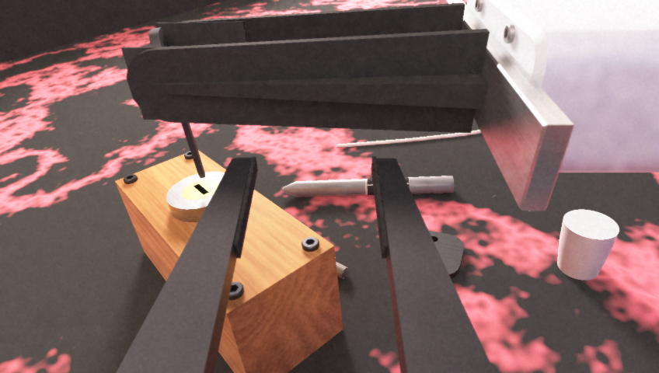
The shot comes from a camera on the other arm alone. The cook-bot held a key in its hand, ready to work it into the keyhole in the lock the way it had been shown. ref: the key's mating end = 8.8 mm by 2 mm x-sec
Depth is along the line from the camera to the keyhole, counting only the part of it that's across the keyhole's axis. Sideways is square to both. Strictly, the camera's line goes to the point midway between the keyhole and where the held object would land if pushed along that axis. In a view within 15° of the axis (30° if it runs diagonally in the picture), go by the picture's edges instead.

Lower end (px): (203, 176)
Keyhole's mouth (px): (201, 189)
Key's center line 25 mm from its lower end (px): (183, 115)
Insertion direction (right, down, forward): [0.09, 0.85, 0.53]
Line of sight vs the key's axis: 67 degrees
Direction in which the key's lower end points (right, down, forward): [0.15, 0.87, 0.46]
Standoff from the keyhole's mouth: 4.9 mm
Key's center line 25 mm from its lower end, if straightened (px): (185, 116)
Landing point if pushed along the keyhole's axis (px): (206, 187)
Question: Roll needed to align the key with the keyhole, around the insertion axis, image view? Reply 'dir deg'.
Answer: ccw 23
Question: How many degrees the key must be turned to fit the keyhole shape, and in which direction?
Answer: 23° counterclockwise
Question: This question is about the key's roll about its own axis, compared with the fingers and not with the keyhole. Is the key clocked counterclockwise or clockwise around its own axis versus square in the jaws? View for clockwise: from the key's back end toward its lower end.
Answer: Counterclockwise
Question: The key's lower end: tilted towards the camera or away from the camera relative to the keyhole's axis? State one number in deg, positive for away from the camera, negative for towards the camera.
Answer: -5
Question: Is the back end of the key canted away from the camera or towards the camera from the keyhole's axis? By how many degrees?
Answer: Away, 5 degrees
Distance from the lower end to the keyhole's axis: 2.1 mm
